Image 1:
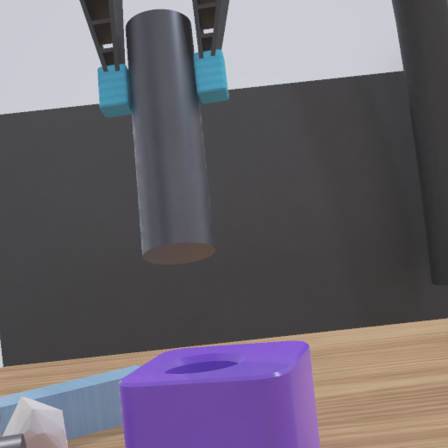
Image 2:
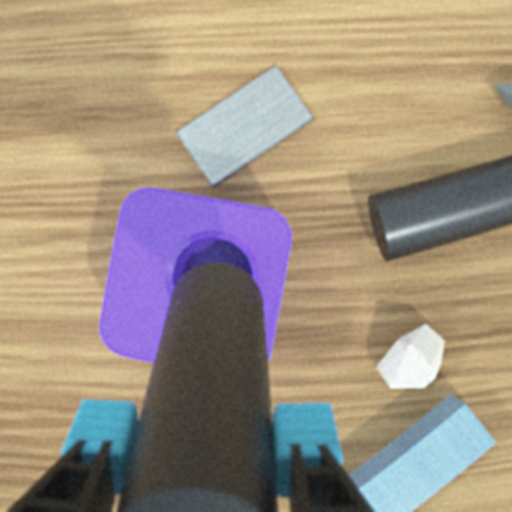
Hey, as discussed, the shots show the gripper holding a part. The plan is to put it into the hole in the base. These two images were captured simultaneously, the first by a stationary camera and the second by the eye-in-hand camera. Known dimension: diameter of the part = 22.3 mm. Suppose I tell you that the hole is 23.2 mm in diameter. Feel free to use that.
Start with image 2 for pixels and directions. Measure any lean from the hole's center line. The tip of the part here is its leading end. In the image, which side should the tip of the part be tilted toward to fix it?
Right

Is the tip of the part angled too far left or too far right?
Too far left

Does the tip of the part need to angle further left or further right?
Further right

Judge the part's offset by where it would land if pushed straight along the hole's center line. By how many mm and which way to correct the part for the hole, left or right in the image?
3.7 mm left

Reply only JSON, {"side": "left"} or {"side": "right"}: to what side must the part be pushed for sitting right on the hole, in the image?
{"side": "left"}

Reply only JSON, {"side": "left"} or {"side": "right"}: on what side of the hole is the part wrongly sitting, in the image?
{"side": "right"}

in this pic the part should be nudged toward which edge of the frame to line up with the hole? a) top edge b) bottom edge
a

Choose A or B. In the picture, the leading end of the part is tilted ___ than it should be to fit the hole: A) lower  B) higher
B

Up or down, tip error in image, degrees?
Up 20.0°
